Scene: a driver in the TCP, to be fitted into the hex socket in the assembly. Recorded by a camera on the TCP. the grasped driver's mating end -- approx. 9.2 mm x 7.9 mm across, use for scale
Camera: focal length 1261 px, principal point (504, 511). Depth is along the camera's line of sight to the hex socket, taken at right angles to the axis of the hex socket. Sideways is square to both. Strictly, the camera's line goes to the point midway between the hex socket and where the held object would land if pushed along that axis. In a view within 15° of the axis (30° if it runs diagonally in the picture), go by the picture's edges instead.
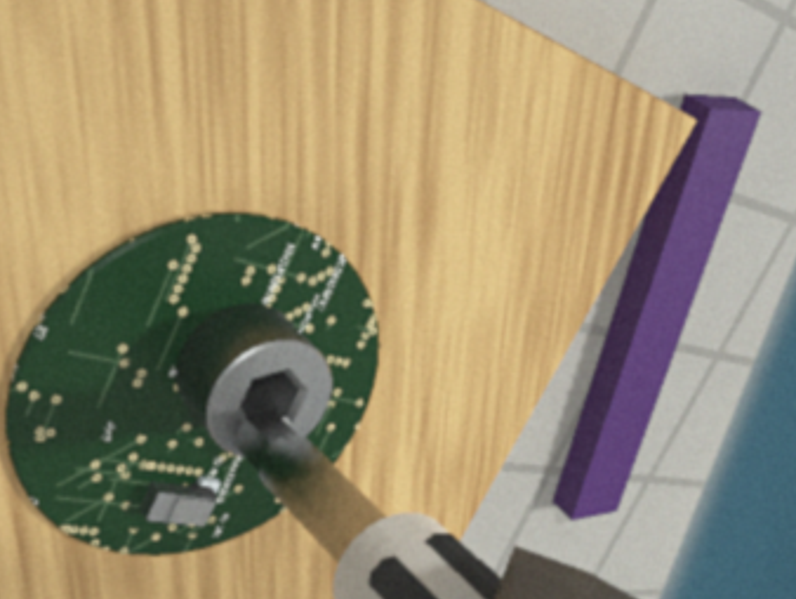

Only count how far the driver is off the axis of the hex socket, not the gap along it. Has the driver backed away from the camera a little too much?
Yes

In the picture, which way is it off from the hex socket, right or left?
left

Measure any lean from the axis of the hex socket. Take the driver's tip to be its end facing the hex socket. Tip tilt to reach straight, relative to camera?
7° toward the camera.

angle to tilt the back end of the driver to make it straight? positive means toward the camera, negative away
-7°
